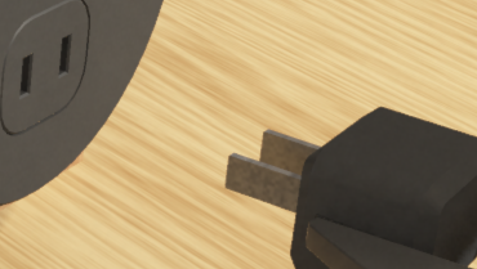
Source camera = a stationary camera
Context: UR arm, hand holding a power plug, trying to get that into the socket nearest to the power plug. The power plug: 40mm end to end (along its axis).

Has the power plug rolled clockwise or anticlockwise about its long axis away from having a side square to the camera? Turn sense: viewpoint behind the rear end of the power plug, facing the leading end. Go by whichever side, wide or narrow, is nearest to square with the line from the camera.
Anticlockwise

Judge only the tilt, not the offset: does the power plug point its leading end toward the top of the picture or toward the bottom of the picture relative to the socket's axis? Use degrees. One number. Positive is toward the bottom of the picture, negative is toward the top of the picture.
0

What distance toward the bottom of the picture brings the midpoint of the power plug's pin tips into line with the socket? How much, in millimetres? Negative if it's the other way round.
-4

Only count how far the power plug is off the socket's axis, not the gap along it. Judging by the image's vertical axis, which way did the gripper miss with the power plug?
Down

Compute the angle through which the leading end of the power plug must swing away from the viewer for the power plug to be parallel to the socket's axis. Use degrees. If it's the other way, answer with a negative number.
0

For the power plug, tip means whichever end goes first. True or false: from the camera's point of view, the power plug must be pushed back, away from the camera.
False

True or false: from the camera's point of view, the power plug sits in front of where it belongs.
False

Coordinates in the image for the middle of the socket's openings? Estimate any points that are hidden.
[46, 66]

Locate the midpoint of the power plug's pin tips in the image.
[245, 157]

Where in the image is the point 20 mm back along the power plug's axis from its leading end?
[349, 193]

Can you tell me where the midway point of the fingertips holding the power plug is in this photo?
[353, 194]

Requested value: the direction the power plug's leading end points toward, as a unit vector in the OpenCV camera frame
[-0.84, -0.28, 0.46]

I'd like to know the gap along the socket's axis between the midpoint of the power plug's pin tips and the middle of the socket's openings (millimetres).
41 mm

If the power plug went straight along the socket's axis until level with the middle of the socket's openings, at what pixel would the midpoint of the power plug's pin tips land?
[49, 90]
